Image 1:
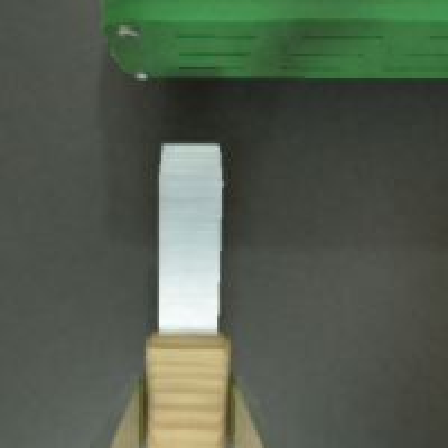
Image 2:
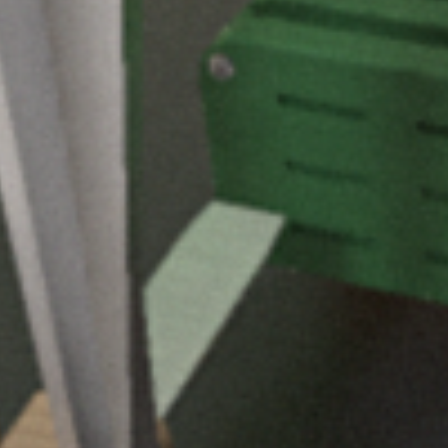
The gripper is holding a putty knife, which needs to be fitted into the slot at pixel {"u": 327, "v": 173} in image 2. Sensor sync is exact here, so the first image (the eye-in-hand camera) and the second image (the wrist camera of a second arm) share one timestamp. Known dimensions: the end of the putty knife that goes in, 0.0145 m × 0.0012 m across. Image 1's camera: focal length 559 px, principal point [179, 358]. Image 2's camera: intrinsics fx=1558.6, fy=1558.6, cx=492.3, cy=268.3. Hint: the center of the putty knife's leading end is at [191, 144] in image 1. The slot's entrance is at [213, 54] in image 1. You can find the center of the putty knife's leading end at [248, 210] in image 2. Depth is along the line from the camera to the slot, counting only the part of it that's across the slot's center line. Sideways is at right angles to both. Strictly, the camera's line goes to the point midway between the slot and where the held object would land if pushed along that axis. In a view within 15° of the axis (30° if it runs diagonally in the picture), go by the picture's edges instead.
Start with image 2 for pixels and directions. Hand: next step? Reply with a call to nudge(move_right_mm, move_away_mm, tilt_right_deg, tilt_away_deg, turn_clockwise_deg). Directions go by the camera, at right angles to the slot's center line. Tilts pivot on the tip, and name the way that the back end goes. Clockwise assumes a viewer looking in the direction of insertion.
nudge(6.6, 1.3, -3, -5, 0)
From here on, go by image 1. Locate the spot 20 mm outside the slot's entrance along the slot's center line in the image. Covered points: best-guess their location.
[211, 149]
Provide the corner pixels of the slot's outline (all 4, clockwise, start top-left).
[178, 52], [249, 53], [248, 55], [178, 55]
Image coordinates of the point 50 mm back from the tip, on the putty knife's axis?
[187, 353]
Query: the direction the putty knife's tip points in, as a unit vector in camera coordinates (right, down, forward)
[0.01, -0.93, -0.36]
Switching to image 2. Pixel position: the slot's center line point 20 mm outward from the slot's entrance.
[277, 242]
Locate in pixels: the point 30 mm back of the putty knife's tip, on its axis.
[161, 342]
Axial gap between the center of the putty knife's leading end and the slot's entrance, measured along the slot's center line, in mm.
19.4 mm
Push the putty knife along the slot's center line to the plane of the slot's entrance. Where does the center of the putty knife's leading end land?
[299, 146]
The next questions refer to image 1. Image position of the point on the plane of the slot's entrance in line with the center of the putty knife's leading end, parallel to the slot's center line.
[192, 48]
